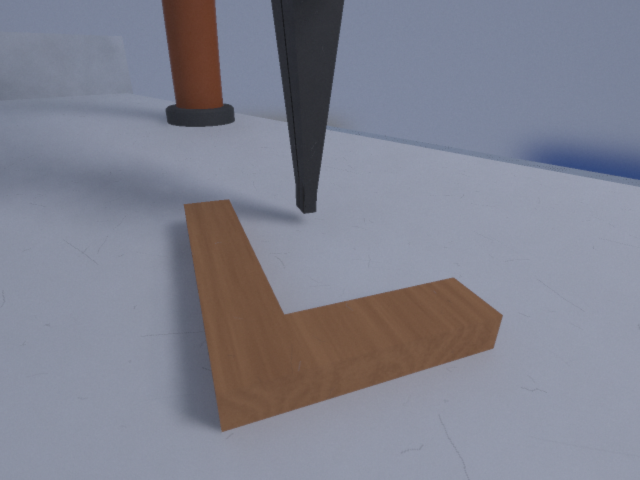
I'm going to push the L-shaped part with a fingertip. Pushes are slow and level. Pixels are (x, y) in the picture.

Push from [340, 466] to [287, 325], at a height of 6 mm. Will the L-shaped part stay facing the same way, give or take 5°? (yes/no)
yes
